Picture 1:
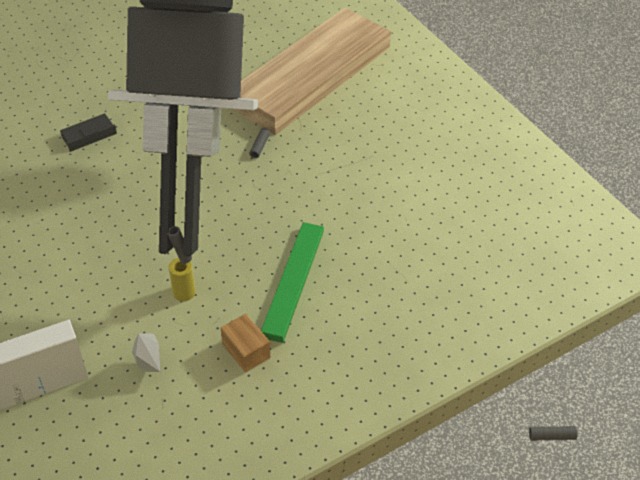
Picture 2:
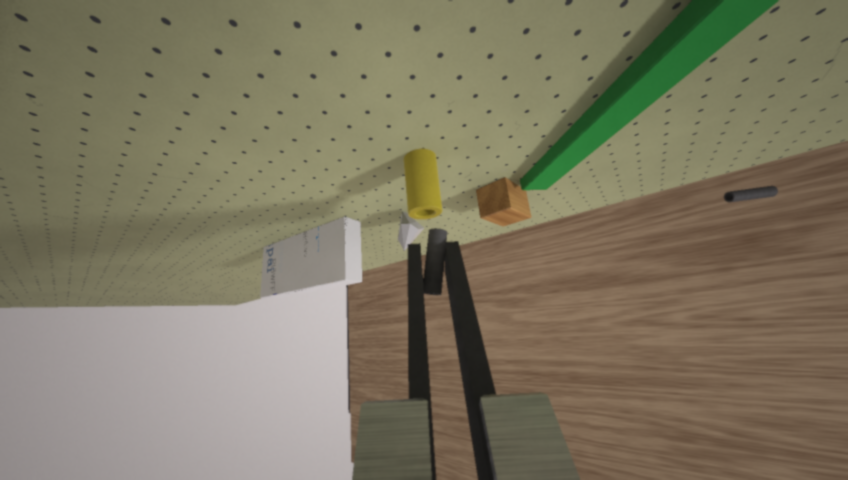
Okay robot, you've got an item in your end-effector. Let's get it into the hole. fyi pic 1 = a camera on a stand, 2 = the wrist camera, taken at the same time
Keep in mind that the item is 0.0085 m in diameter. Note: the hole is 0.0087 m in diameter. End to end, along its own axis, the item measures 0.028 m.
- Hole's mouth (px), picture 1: (180,266)
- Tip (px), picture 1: (186,258)
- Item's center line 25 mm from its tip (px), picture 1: (174,234)
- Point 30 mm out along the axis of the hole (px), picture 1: (175,236)
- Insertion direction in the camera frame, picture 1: [-0.01, 0.65, 0.76]
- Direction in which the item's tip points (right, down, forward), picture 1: [0.19, 0.66, 0.73]
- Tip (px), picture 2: (438,231)
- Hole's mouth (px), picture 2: (425,213)
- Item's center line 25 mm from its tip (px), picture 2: (432,286)
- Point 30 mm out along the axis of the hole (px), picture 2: (431,278)
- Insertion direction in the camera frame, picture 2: [-0.08, -0.96, 0.27]
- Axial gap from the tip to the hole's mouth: 8.9 mm
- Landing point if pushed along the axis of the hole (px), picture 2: (436,213)
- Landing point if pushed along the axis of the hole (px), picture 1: (187,267)
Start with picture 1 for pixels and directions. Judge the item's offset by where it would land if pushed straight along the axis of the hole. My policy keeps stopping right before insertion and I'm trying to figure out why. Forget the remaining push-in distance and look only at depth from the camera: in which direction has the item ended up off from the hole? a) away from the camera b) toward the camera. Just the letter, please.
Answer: b
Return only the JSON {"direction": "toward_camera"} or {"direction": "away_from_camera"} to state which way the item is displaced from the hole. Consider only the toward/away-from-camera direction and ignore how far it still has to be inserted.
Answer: {"direction": "toward_camera"}
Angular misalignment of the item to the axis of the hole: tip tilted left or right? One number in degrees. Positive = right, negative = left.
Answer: 11
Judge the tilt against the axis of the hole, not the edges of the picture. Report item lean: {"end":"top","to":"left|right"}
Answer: {"end":"top","to":"left"}
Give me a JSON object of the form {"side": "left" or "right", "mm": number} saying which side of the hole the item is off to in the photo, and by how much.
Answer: {"side": "right", "mm": 4.5}
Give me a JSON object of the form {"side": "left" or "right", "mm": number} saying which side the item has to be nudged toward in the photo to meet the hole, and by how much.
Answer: {"side": "left", "mm": 4.5}
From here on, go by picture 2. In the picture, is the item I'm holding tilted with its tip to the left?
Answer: No
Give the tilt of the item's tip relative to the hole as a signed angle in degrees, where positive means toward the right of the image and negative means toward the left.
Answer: +12°
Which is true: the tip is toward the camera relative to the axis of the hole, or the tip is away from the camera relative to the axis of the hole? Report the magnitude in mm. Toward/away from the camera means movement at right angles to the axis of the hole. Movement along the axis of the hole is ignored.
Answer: Away, 0.7 mm
